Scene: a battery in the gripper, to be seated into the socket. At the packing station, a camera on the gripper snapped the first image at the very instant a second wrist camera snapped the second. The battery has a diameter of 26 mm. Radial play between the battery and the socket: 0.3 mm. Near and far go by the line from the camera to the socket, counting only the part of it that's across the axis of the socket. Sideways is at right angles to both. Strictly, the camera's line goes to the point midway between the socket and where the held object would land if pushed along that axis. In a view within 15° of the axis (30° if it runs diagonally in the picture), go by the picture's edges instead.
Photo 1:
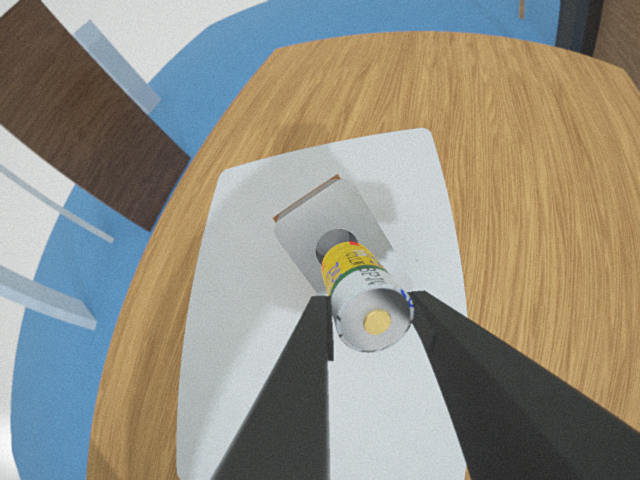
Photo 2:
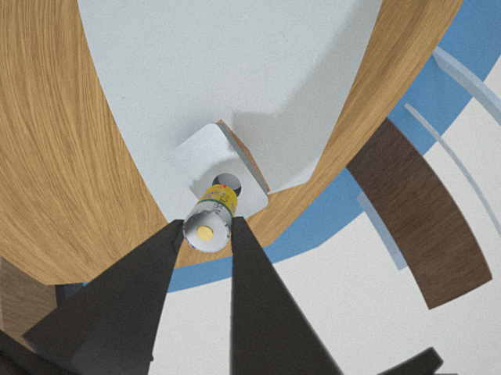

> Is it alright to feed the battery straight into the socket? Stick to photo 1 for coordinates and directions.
Yes. It's lined up and straight, so guide it straight in.
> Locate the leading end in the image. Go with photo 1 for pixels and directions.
(348, 267)
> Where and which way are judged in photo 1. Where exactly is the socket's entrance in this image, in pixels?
(337, 250)
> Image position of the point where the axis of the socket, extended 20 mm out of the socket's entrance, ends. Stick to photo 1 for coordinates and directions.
(343, 260)
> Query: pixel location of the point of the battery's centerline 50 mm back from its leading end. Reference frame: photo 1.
(376, 321)
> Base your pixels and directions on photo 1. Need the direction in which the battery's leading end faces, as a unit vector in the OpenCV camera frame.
[-0.09, -0.25, 0.96]
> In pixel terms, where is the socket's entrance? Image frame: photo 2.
(226, 187)
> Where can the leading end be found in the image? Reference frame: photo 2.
(220, 200)
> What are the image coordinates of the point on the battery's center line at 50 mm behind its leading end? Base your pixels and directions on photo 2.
(205, 232)
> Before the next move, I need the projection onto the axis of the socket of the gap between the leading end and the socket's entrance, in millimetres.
31 mm
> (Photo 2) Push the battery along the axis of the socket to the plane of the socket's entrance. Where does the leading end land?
(226, 187)
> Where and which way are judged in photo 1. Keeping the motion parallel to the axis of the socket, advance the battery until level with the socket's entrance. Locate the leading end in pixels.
(337, 250)
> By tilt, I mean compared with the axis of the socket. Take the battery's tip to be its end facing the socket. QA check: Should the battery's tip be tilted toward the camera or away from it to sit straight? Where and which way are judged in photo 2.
The tip should be tilted 1.6° toward the camera.
